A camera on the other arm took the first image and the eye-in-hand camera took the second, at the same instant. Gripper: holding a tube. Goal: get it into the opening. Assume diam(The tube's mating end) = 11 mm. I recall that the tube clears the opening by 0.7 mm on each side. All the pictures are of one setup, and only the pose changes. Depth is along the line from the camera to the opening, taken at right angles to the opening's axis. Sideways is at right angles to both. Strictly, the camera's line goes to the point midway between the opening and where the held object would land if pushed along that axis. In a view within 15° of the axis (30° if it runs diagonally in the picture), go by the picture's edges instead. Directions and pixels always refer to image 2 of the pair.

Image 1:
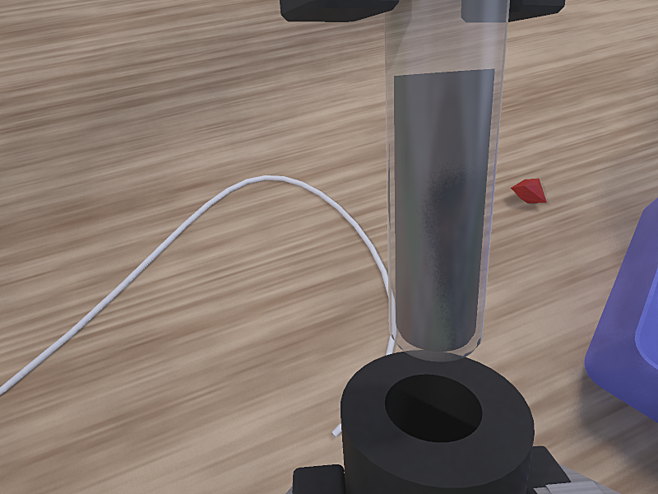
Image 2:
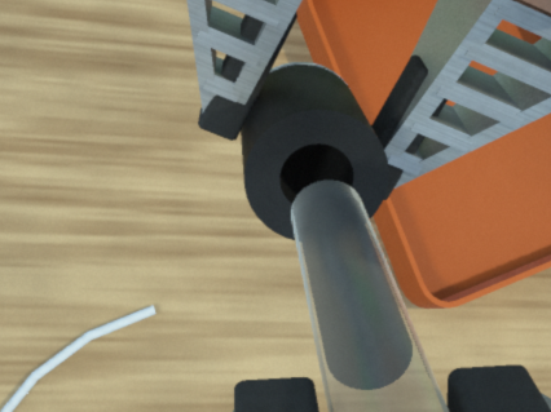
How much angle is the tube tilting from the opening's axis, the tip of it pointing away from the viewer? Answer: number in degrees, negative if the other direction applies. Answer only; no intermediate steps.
0
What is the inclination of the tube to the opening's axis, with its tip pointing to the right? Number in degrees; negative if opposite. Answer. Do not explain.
0
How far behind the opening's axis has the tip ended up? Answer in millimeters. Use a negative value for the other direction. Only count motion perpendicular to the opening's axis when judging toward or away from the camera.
0.0

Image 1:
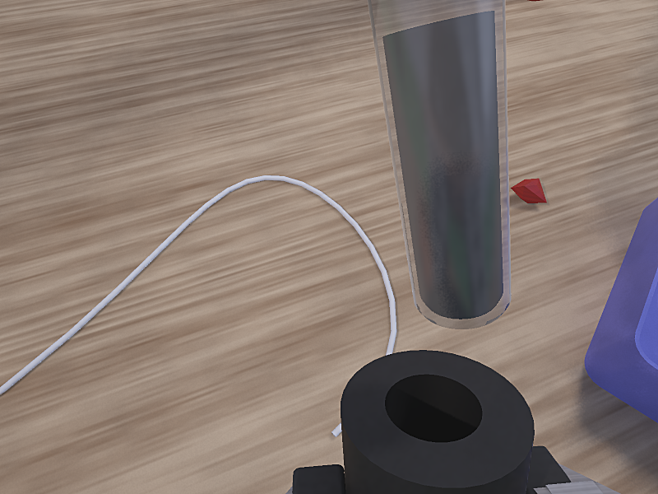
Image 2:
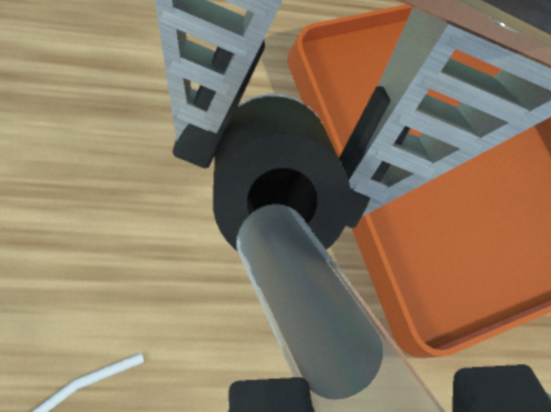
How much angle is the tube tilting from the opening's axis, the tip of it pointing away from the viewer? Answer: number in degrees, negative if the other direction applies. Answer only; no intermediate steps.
0
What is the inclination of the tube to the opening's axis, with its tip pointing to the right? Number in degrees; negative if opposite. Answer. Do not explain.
-11
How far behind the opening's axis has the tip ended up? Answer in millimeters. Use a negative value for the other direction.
-1.5

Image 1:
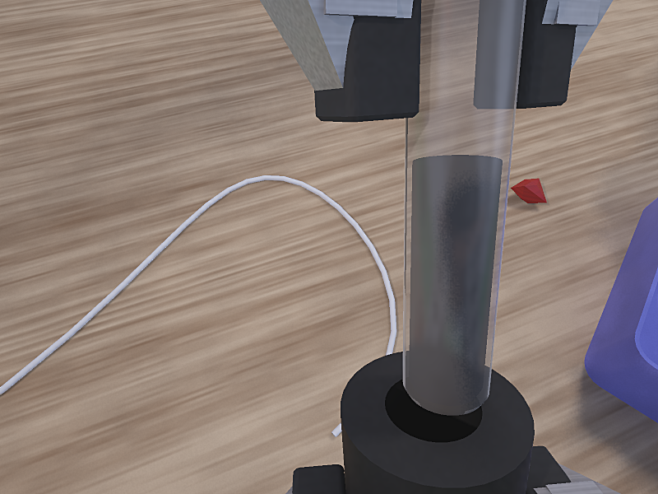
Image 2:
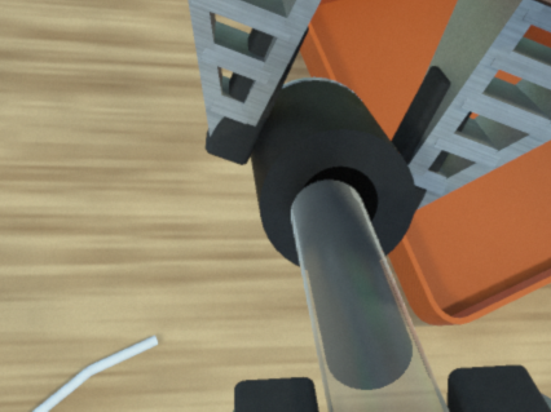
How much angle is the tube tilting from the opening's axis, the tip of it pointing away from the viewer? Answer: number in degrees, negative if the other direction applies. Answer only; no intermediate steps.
-1
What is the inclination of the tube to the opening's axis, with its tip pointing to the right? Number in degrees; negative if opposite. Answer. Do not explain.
2
